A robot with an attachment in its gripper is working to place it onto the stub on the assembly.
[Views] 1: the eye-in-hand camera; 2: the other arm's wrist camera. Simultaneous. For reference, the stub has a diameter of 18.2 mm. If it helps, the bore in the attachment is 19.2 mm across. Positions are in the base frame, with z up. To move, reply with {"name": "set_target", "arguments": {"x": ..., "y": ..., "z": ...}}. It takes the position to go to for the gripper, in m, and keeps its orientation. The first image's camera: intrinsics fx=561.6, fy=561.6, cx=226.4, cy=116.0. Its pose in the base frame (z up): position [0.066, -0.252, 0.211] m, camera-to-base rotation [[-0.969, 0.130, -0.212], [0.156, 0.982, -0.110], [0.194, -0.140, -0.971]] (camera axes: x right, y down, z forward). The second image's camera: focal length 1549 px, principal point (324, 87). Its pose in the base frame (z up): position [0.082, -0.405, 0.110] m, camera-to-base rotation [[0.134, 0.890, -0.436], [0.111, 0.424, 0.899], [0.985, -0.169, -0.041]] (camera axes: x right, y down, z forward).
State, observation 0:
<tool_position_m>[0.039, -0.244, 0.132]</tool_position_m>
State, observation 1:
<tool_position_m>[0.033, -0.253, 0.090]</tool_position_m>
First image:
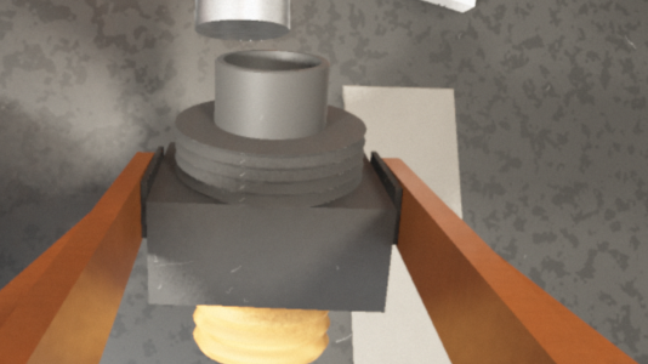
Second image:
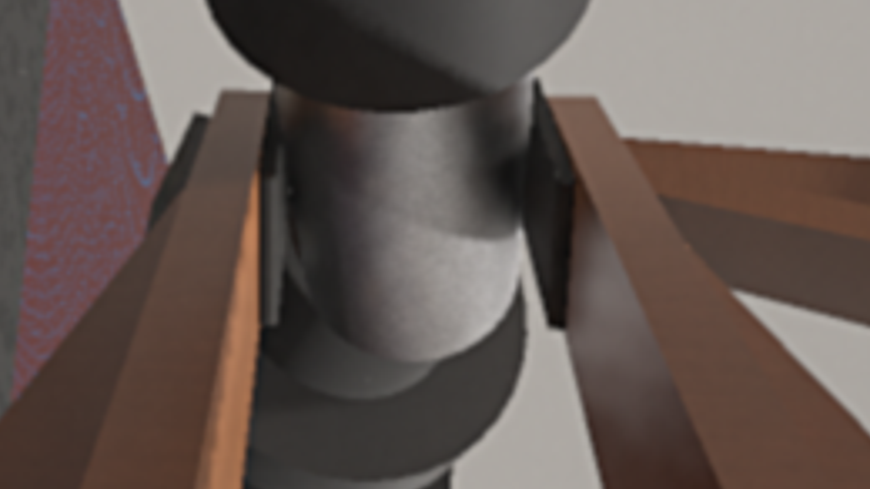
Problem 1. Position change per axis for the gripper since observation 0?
[-0.006, -0.009, -0.042]

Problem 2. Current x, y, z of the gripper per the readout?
[0.033, -0.253, 0.090]

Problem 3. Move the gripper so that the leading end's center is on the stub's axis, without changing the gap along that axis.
{"name": "set_target", "arguments": {"x": 0.039, "y": -0.254, "z": 0.091}}
